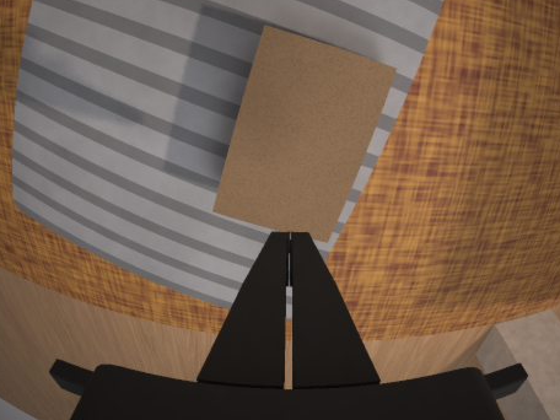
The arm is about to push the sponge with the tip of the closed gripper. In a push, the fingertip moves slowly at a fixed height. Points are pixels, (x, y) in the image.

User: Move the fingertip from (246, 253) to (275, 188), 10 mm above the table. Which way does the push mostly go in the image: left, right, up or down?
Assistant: up

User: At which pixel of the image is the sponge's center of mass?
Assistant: (299, 137)

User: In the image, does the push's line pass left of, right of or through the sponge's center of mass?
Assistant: Through it

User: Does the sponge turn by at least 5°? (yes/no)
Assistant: no
